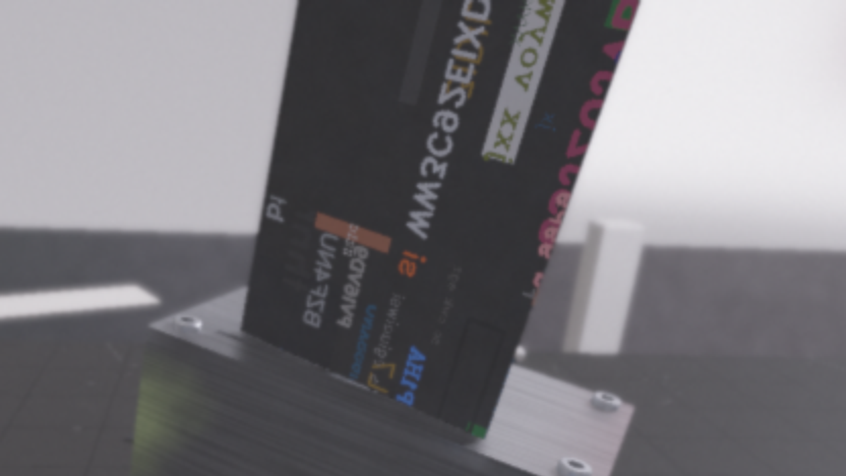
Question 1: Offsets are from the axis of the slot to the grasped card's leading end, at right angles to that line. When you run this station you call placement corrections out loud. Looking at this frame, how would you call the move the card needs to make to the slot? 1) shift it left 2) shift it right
1

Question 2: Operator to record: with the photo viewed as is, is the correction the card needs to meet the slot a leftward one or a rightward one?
Leftward

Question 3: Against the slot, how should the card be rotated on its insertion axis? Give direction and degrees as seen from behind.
Anticlockwise 8°
